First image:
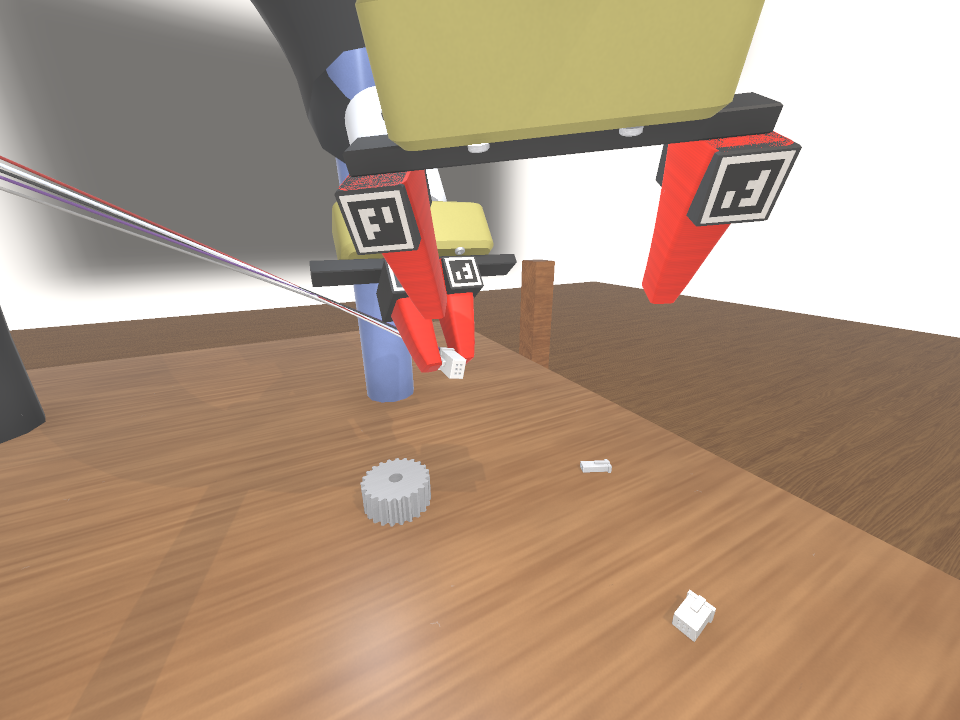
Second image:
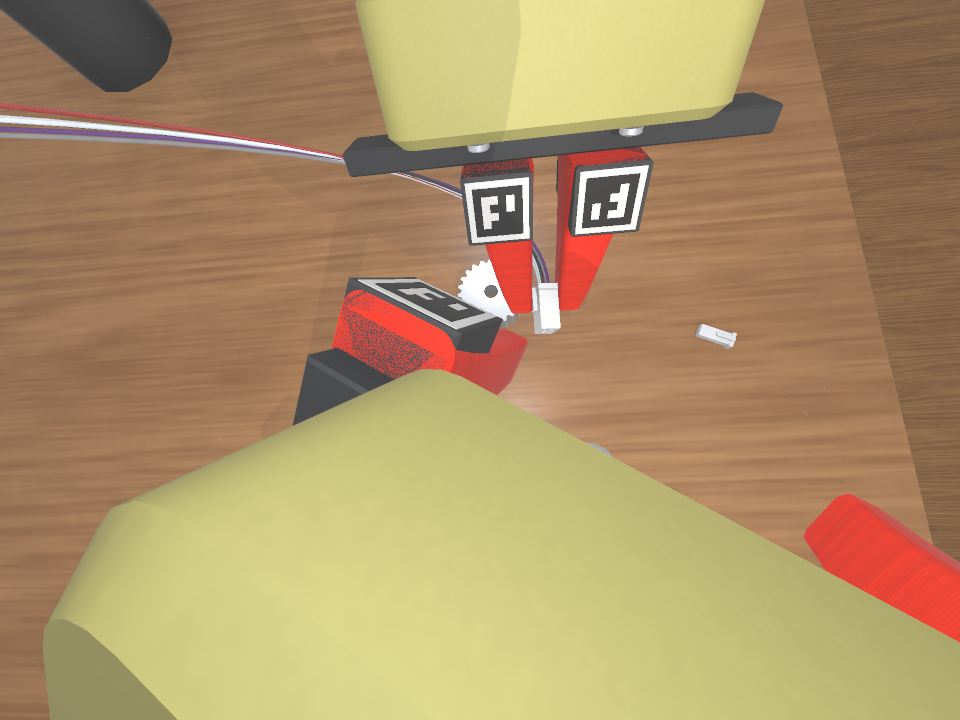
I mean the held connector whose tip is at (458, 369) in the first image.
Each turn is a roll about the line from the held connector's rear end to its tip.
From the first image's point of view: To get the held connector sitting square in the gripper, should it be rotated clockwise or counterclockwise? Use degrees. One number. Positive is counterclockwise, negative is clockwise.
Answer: 11

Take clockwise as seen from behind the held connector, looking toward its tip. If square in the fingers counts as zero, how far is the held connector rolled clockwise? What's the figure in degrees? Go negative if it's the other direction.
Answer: -11

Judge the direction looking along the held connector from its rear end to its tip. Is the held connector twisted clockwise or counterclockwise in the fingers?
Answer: Counterclockwise

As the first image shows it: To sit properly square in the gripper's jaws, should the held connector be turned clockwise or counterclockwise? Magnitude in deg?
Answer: Counterclockwise, 11 degrees
